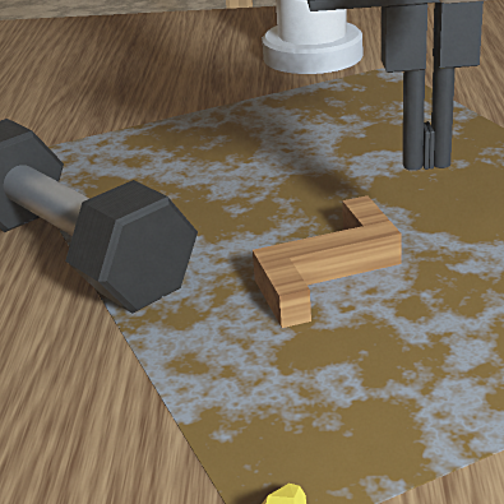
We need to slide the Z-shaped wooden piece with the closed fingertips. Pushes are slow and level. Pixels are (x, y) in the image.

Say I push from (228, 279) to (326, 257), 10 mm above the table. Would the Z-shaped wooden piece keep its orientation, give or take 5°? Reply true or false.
true

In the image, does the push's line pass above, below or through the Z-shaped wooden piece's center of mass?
Through it

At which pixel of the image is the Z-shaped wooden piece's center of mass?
(327, 257)

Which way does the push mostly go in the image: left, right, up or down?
right
